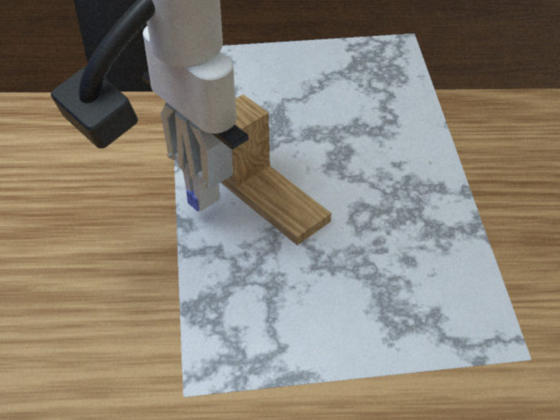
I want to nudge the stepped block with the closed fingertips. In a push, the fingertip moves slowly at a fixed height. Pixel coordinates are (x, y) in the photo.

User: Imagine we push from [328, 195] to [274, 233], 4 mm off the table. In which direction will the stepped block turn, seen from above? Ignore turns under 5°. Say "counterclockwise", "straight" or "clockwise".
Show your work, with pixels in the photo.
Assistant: In the photo, it goes mostly left.
The center of mass is at [251, 161]. Projected to the push's height, it's at [252, 180].
The push's line passes below the center of mass.
Pushing left, below the center of mass, turns it clockwise.
Answer: clockwise
